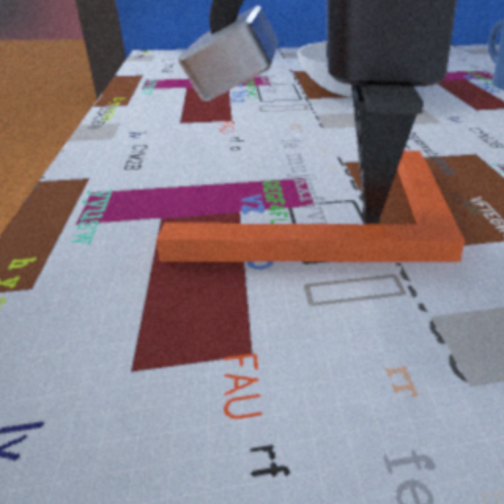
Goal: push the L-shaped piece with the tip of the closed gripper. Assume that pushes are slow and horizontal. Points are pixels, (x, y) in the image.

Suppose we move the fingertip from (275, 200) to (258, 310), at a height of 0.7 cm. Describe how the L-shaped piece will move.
It slides, and turns counterclockwise by about 35° (seen from above).
